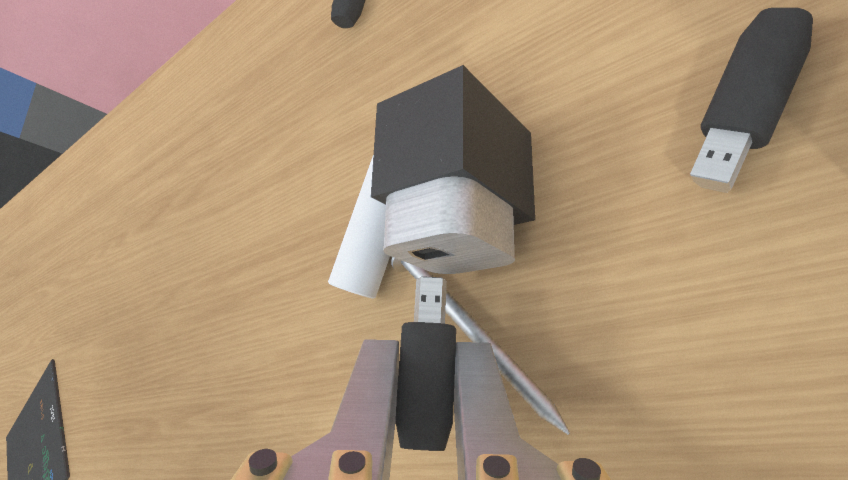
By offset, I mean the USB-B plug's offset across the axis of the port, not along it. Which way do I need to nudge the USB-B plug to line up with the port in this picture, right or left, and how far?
Left, 0.8 mm

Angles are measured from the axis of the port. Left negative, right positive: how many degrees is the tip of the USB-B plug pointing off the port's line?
2°

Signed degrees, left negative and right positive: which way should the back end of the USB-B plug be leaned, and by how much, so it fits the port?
+2°

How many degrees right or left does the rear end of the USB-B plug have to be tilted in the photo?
2° right.

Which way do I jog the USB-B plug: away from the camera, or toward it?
toward
